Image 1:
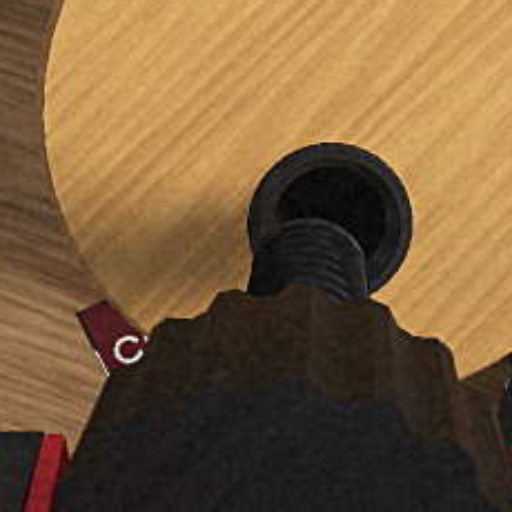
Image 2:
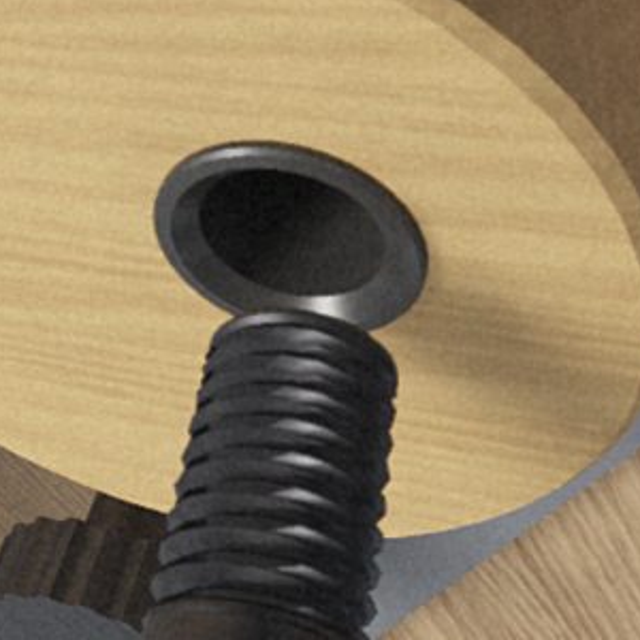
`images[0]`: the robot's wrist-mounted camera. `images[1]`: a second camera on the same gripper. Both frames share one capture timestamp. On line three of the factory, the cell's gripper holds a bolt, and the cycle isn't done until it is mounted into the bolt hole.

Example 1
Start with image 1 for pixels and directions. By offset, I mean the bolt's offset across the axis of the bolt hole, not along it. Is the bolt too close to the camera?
No.

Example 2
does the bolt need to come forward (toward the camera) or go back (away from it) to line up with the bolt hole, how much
forward, 1.1 mm

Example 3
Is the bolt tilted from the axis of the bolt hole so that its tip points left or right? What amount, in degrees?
Right, 6°

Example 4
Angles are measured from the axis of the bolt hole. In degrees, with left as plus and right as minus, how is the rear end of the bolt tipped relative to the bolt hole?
+6°
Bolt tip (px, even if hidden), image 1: (310, 271)
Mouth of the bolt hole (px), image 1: (330, 227)
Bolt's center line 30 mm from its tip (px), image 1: (299, 420)
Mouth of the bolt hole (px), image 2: (284, 252)
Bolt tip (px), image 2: (303, 359)
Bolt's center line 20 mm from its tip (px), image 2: (262, 604)
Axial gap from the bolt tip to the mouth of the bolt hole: 9.6 mm
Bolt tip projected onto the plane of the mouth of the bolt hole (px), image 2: (328, 268)
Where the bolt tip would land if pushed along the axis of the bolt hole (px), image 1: (306, 239)
